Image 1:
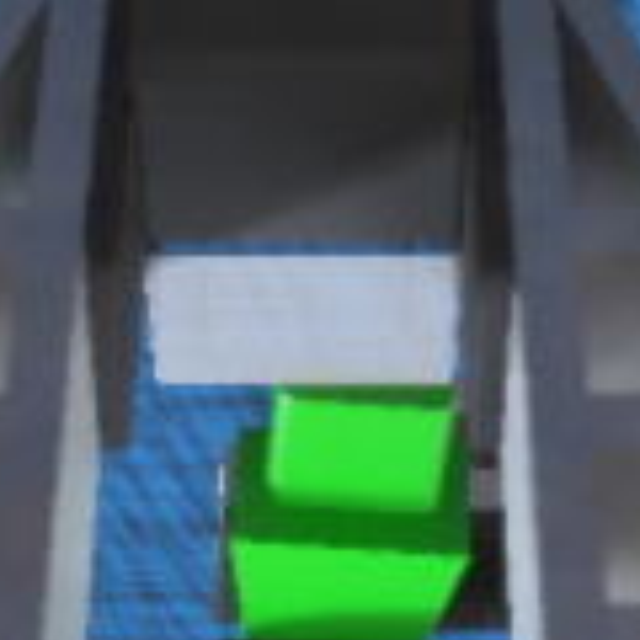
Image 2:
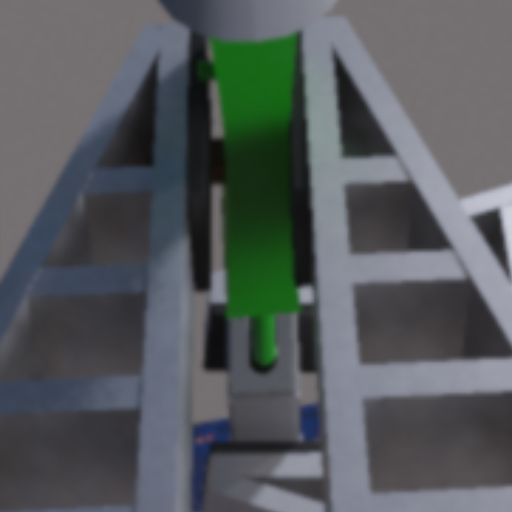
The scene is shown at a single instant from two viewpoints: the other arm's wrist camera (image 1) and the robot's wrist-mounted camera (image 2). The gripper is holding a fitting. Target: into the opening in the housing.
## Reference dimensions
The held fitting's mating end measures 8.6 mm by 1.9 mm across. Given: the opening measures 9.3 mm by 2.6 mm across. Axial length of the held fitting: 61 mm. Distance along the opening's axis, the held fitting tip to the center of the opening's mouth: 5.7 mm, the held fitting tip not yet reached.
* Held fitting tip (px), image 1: (367, 388)
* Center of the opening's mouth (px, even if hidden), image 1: (305, 322)
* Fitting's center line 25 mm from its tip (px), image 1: (331, 627)
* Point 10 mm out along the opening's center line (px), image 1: (307, 432)
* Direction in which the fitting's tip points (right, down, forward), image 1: [0.07, -0.70, -0.71]
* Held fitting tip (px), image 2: (262, 325)
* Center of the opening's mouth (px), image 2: (261, 329)
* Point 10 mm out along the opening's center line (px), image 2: (259, 271)
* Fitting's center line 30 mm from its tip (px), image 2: (253, 99)
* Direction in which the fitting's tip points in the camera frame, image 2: [0.00, 0.77, 0.64]
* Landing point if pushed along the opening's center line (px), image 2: (263, 356)
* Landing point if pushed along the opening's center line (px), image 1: (368, 324)

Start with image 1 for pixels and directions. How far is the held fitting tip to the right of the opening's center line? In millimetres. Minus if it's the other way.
+2.9

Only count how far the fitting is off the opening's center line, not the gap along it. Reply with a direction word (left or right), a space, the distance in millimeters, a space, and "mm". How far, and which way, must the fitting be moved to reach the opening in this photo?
left 2.9 mm

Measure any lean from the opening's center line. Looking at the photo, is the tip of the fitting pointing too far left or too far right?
It's pointing too far right.

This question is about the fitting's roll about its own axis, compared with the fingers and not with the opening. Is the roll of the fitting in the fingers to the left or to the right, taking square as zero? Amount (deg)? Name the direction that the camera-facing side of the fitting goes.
Left, 2 degrees

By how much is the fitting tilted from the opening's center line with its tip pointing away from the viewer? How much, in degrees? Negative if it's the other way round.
0

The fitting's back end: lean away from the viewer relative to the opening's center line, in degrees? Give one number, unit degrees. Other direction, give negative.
0

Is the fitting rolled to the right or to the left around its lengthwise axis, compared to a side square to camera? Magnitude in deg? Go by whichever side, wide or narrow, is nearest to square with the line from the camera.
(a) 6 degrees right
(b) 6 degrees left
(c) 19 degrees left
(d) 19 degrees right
a
